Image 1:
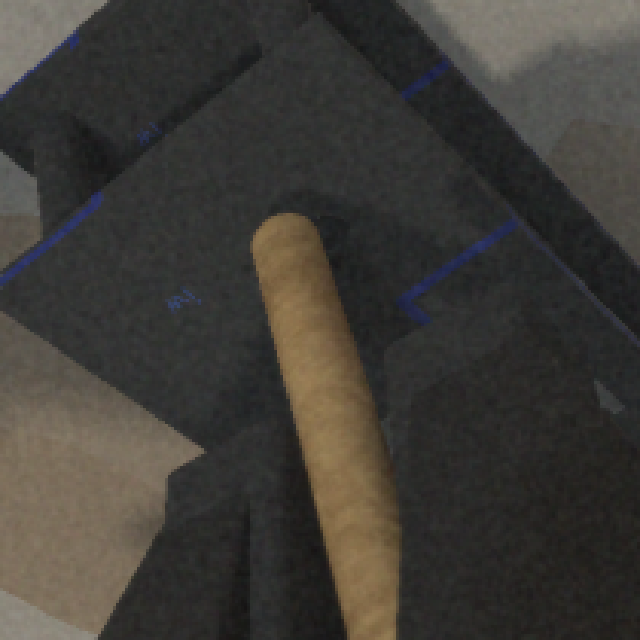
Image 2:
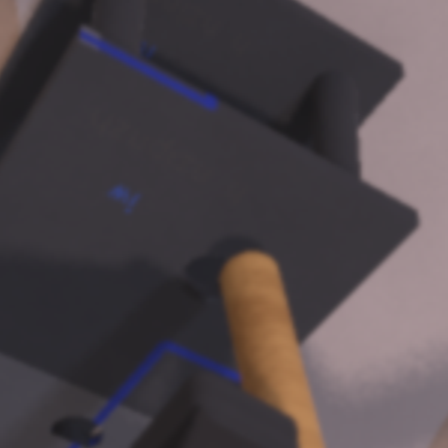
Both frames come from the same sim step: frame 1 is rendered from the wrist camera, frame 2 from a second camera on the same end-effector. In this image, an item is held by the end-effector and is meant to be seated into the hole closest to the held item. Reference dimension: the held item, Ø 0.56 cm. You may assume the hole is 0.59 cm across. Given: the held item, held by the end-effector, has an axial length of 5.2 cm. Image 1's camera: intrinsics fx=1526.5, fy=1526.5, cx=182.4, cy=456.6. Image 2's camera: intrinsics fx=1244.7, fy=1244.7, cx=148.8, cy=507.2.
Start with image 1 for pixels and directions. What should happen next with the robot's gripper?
Swing the item's tail end 10.1° to the far side, pivoting on its leading end. Shift the item 3 mm right and 6 mm to the far side. Then guide it straight in.
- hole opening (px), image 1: (322, 245)
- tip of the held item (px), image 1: (285, 244)
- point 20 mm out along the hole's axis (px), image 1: (370, 409)
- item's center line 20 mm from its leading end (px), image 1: (326, 385)
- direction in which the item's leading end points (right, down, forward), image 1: [-0.09, -0.61, 0.79]
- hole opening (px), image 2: (209, 279)
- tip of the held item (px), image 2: (249, 276)
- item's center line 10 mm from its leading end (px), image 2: (265, 344)
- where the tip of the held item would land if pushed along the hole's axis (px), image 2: (250, 235)
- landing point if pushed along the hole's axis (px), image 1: (273, 199)
